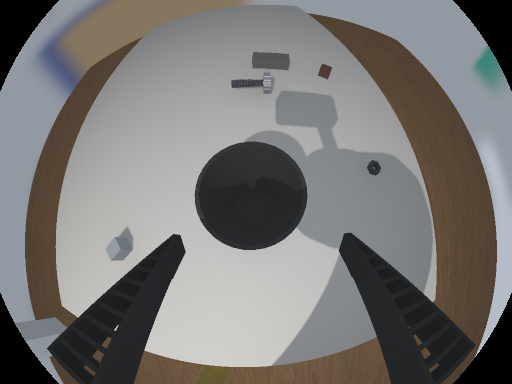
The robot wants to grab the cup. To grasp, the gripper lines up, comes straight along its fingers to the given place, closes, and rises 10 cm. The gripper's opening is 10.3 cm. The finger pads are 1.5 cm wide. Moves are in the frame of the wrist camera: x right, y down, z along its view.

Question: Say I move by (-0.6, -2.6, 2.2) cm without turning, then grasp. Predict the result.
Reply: It's held firmly, and lifts cleanly.

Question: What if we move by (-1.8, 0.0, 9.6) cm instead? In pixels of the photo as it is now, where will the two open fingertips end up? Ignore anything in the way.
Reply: (201, 219) and (288, 220)

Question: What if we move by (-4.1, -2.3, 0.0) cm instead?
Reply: (133, 206) and (281, 208)

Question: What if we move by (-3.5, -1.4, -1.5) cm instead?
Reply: (127, 221) and (295, 227)

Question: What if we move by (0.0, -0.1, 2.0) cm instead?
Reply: (193, 234) and (329, 233)

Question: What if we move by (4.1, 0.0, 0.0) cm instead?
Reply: (245, 246) and (385, 236)

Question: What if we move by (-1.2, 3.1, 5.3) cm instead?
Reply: (196, 256) and (301, 258)

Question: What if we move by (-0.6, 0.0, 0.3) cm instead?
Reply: (176, 241) and (331, 241)

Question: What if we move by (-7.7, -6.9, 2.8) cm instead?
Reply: (127, 155) and (228, 145)
